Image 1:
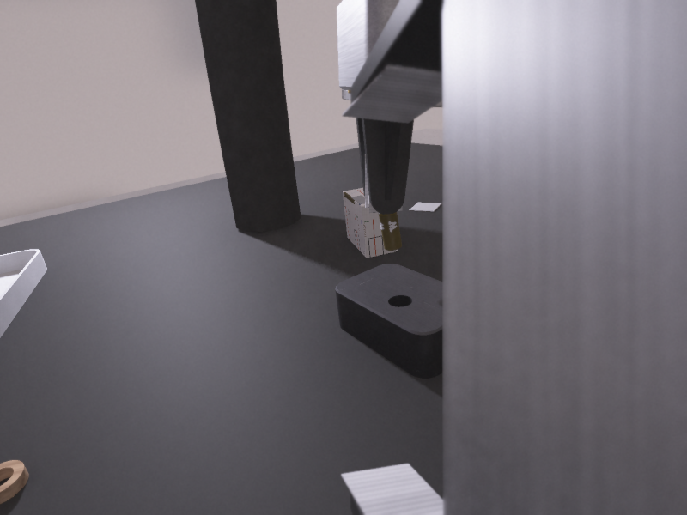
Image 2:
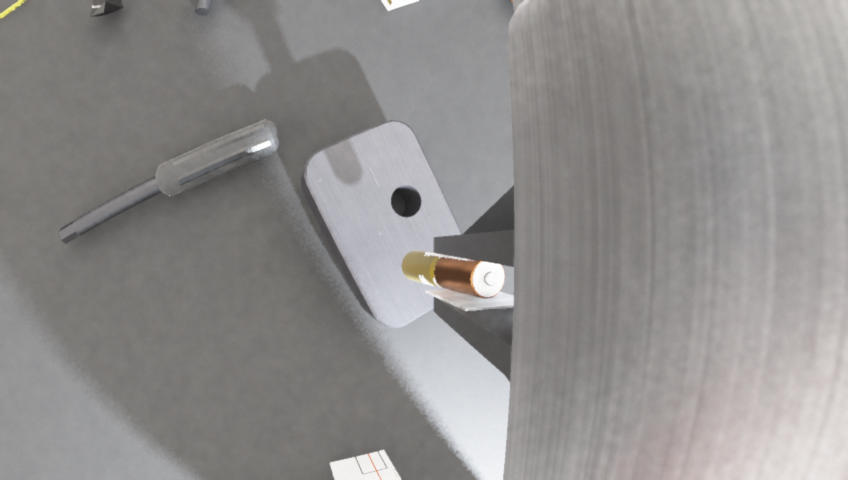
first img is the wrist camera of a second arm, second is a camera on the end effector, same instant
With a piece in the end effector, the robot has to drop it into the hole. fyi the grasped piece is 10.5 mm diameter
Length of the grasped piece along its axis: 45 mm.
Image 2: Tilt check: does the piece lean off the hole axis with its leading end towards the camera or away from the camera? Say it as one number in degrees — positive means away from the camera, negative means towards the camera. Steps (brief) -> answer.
If it were straight, the piece would be seen about 20° from end-on
It's seen about 25° from end-on
Its rear end leans 25 - 20 = 5° away from the camera, so its leading end points towards the camera
Final answer: -5
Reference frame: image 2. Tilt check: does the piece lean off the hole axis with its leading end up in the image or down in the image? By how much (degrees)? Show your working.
Leading end at (415, 265)
30 mm back along its center line: (459, 273)
If it were straight, that would be at (451, 272)
The difference has a component of 2.4 px down in the image
At about 3.55 px/mm, that's 2.4 / 3.55 = 0.7 mm
Its rear end leans asin(0.7 / 30) = 1° that way, so its leading end points up in the image
Final answer: 1° up
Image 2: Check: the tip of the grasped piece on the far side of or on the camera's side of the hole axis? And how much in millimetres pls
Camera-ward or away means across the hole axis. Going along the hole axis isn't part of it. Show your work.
Image 2: leading end at (415, 265), hole at (406, 201)
Image 1: leading end at (393, 247), hole at (400, 300)
Let g be the gap along the axis, d the offset away from image 2's camera, and s the offset downward in image 2
s ≈ 24.4 mm
In image 2 it looks -3.5 mm out along the axis: 0.33 g + 0.92 d - 0.22 s = -3.5
In image 1 it looks 31.4 mm out along the axis: 0.87 g - 0.15 d + 0.47 s = 31.4
Solving: g = 21.9 mm, d = -5.8 mm
Final answer: 5.8 mm to the camera's side
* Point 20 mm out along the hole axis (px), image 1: (398, 268)
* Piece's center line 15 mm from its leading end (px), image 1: (389, 223)
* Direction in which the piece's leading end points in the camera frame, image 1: [0.19, 0.91, 0.37]
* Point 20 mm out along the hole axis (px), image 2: (423, 196)
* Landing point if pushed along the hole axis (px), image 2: (396, 262)
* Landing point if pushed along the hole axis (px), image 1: (395, 280)
